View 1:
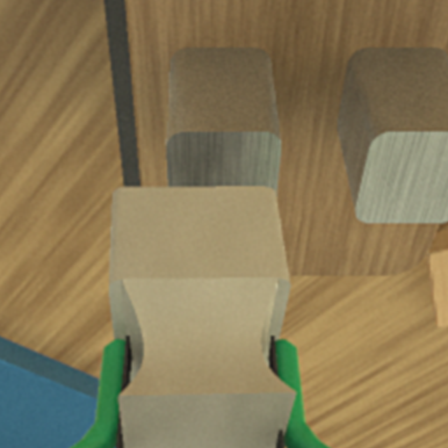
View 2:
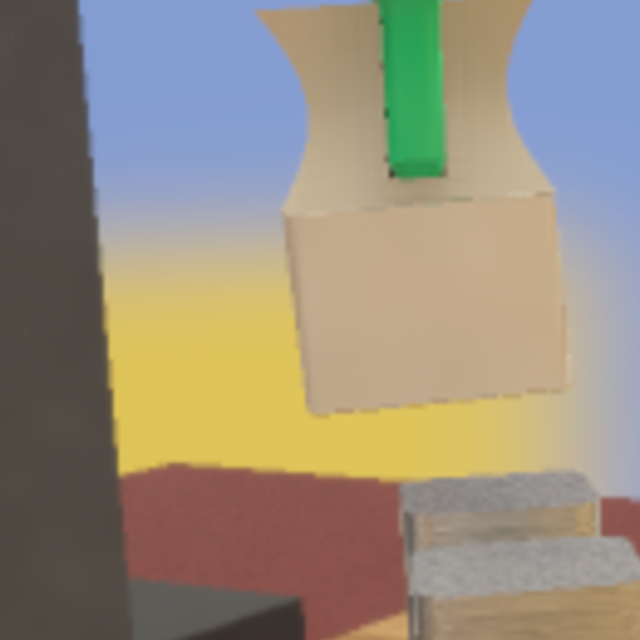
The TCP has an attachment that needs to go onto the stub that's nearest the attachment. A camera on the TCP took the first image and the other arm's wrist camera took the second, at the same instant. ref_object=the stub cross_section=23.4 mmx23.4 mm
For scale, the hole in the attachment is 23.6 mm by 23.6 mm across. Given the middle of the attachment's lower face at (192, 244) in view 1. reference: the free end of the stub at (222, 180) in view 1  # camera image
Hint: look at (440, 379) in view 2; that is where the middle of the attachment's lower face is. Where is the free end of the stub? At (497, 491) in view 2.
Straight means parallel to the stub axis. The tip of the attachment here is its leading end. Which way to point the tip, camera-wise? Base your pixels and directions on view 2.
Toward the camera.
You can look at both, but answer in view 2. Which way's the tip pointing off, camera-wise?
Away from the camera.
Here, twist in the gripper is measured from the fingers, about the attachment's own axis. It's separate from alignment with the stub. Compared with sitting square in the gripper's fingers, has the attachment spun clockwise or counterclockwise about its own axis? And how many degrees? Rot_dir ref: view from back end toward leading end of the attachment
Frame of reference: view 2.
2.2° clockwise
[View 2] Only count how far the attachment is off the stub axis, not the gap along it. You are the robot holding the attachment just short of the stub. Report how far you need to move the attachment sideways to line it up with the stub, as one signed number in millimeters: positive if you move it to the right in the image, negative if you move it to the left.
+6.3 mm
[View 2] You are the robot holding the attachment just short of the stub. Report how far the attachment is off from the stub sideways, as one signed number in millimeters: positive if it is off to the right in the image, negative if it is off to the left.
-6.3 mm
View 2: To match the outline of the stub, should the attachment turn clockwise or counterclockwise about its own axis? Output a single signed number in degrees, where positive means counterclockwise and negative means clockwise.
2.1
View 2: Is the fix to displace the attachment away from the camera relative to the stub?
No
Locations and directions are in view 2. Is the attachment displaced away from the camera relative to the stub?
Yes
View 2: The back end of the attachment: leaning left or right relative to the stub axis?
left
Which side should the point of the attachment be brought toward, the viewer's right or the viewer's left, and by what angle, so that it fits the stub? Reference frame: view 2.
The viewer's left, 3.0°
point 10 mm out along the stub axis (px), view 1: (223, 211)
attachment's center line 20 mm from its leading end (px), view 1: (196, 321)
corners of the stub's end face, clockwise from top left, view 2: (398, 480), (581, 468), (603, 503), (404, 516)
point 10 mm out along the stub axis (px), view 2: (493, 411)
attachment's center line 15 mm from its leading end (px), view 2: (426, 260)
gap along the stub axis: 13.4 mm
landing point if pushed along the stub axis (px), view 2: (446, 485)
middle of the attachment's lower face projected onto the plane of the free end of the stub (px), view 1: (192, 202)
